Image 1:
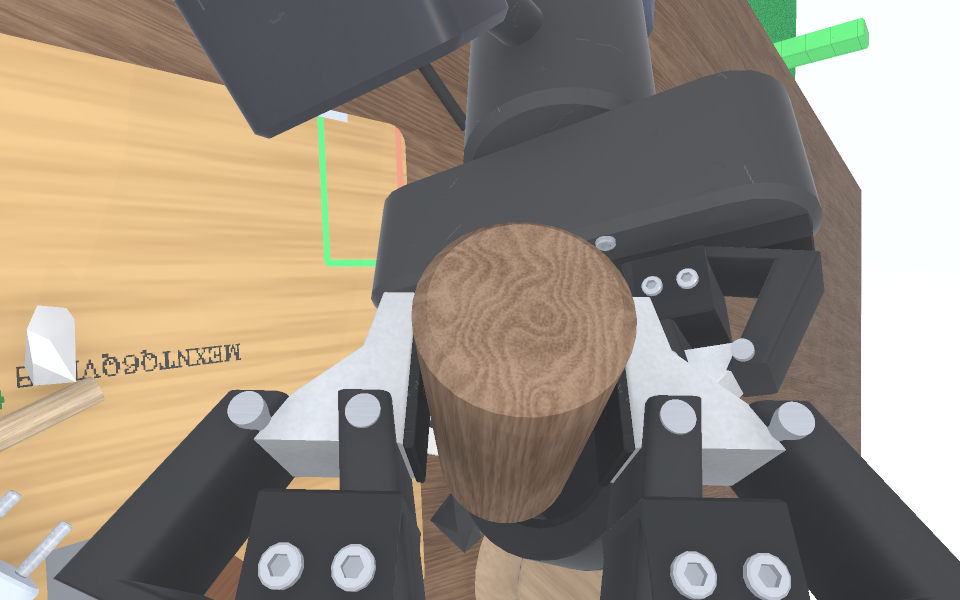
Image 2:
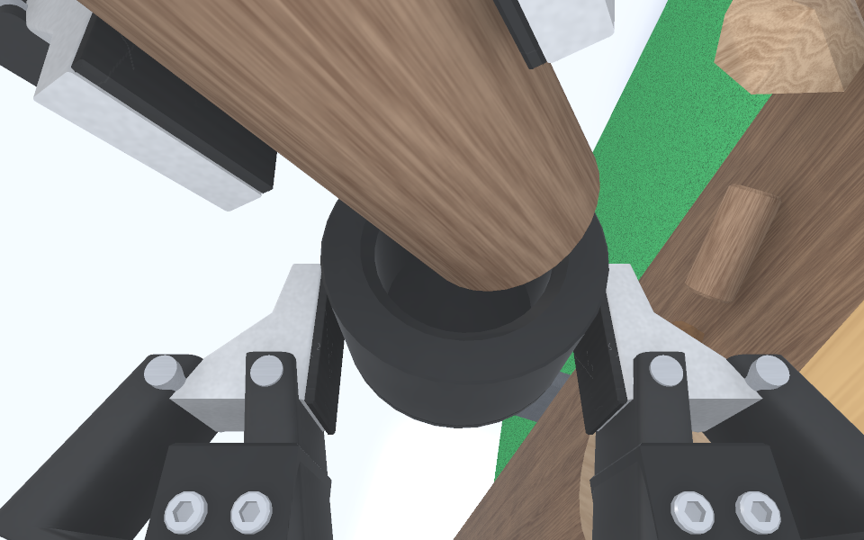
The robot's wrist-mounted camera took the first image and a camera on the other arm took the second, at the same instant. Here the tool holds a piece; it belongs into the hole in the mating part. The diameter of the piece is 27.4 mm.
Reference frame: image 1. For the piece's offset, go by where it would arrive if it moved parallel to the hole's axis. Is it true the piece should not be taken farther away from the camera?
Yes
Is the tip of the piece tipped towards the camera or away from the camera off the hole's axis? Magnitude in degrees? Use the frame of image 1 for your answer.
26° away
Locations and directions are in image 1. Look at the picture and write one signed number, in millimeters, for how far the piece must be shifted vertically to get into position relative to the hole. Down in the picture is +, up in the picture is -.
-4.9 mm
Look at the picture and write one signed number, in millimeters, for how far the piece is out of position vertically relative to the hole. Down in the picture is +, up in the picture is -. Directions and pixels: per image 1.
+4.9 mm
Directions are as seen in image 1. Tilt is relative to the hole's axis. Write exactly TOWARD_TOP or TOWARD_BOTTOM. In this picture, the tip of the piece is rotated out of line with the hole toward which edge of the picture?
TOWARD_BOTTOM
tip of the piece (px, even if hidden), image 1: [504, 457]
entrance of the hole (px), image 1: [541, 451]
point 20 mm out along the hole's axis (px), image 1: [498, 426]
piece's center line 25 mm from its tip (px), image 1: [509, 417]
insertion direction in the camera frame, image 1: [0.50, 0.44, 0.75]
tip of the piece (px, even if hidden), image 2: [506, 207]
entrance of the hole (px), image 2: [464, 243]
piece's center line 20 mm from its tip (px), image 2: [438, 124]
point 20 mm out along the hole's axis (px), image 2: [472, 153]
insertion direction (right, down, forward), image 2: [0.00, 0.50, 0.87]
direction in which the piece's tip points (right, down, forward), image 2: [0.50, 0.38, 0.78]
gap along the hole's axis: 6.0 mm
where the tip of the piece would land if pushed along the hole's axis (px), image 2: [502, 230]
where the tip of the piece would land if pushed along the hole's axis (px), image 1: [517, 463]
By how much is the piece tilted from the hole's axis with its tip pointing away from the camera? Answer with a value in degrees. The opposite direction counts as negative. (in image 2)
9
